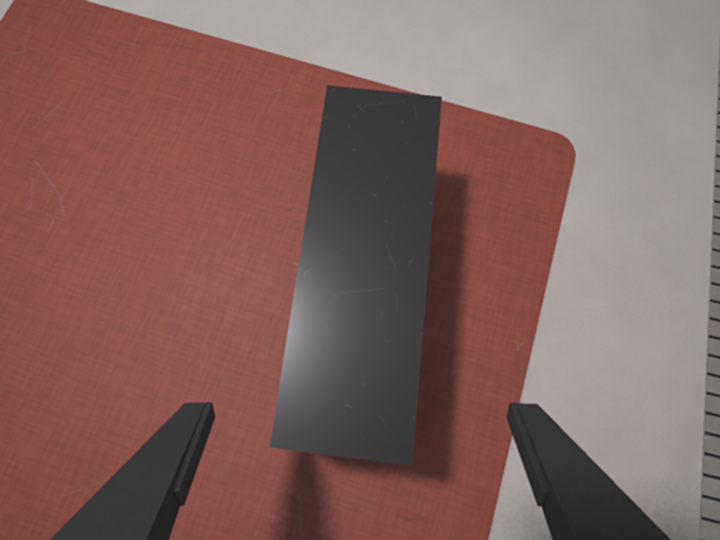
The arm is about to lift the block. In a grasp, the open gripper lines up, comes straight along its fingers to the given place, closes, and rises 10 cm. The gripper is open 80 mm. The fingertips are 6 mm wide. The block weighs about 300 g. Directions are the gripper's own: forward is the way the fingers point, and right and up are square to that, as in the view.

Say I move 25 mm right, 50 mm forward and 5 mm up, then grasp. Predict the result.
A finger hits the block on the way in.

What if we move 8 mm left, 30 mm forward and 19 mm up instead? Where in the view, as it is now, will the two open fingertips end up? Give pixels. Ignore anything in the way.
[204, 292] and [463, 292]
